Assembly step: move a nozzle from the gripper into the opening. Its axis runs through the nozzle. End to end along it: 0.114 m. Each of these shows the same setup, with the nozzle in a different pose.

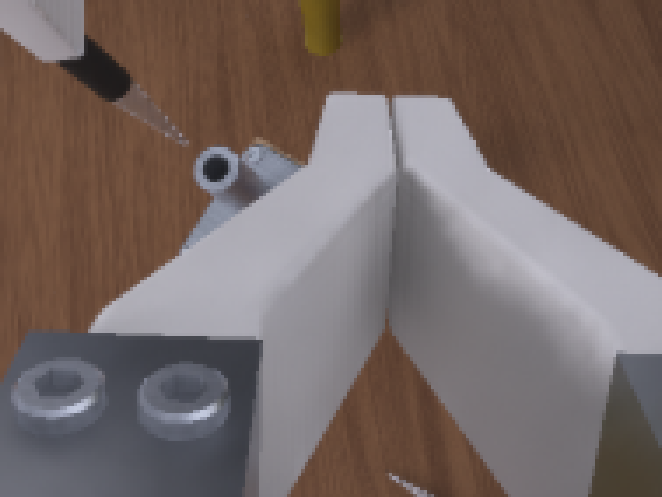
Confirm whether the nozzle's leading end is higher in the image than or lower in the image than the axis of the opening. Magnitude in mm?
0.0 mm
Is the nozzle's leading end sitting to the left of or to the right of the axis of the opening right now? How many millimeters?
0.0 mm
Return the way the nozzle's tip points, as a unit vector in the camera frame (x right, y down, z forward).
[0.18, 0.31, 0.93]

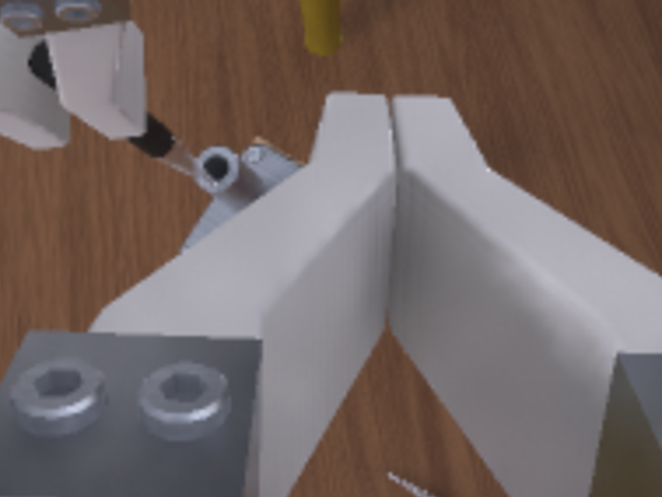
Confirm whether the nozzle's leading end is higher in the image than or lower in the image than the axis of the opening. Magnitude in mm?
5.7 mm lower
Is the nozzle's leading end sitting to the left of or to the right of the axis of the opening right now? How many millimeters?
0.3 mm right
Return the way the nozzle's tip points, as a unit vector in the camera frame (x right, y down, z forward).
[0.17, 0.29, 0.94]

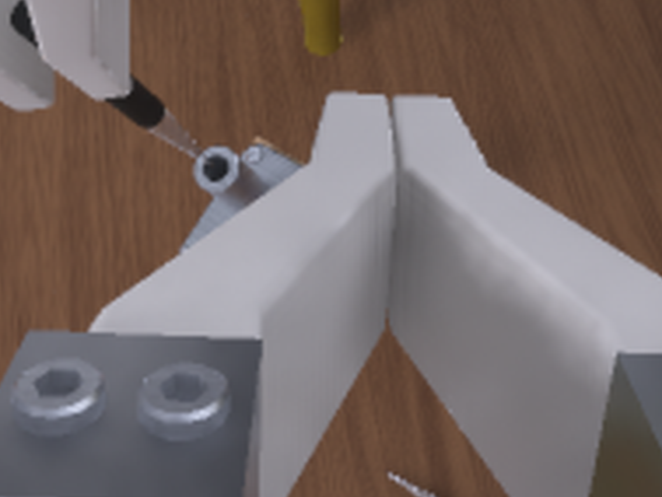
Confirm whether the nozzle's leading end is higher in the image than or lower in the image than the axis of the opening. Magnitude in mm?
0.1 mm lower
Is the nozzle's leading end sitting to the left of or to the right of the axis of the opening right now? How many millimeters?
0.0 mm
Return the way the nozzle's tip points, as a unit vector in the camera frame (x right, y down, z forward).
[0.18, 0.31, 0.93]

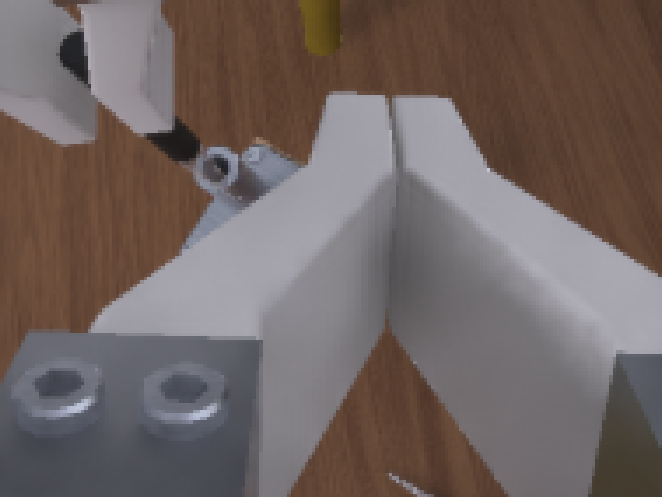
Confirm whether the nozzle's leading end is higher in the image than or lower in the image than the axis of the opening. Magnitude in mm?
10.5 mm lower
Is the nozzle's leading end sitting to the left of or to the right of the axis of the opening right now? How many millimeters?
8.0 mm right
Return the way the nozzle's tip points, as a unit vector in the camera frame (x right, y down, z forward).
[0.18, 0.34, 0.92]

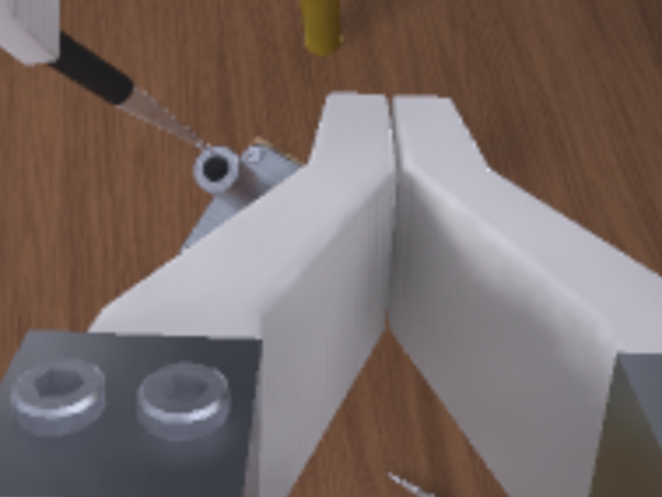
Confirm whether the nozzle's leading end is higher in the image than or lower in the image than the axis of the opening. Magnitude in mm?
4.5 mm higher
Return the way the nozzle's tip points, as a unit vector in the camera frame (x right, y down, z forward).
[0.37, 0.35, 0.86]

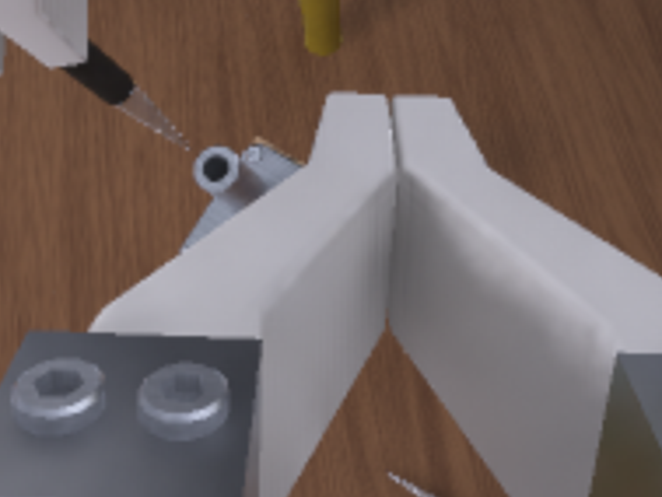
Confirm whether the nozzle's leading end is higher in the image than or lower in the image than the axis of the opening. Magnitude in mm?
0.2 mm lower
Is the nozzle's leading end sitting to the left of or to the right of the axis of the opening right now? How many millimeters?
0.3 mm left
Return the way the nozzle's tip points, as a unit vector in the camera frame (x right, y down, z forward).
[0.18, 0.31, 0.93]

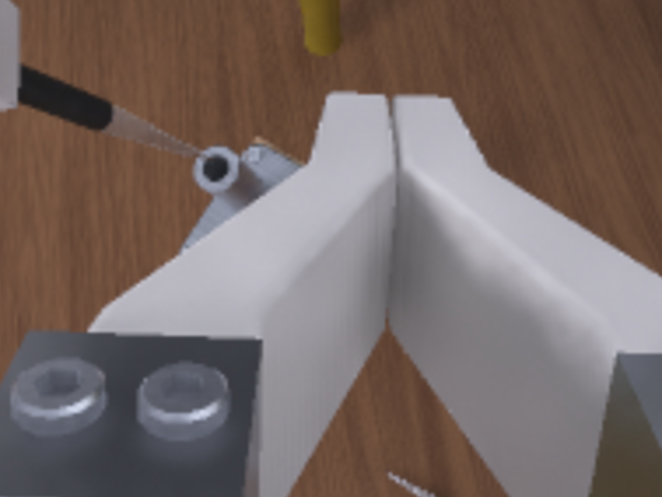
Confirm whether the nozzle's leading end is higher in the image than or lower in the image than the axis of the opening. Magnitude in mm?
0.2 mm higher
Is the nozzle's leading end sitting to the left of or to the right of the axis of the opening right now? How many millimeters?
1.5 mm right
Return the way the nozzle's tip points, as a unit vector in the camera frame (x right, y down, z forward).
[0.45, 0.27, 0.85]

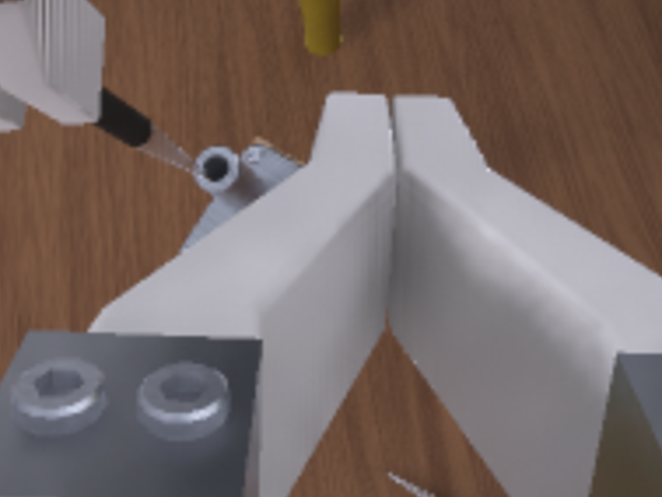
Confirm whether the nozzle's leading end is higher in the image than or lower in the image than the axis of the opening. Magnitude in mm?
5.0 mm lower
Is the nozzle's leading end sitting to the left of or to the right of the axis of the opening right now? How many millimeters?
0.4 mm right
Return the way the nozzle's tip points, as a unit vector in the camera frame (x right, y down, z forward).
[0.24, 0.30, 0.92]
